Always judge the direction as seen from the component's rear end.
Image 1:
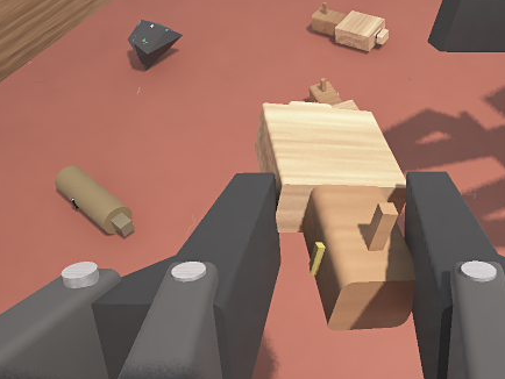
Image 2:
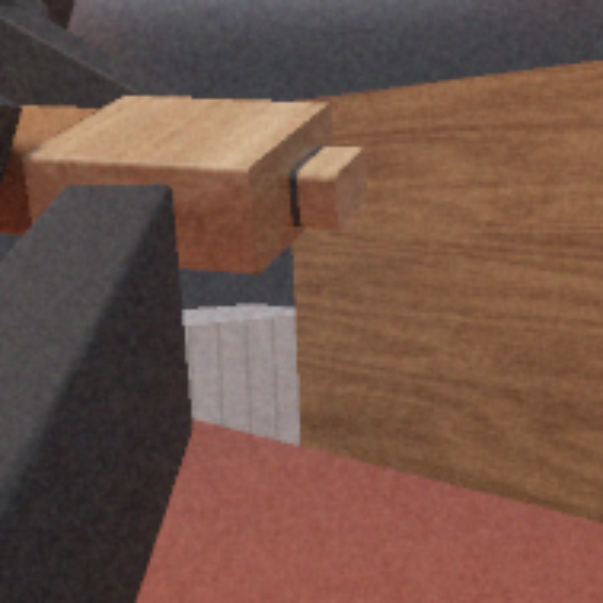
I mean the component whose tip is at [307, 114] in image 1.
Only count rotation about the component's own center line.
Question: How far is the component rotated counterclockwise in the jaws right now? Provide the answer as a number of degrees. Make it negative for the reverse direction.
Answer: -15.7
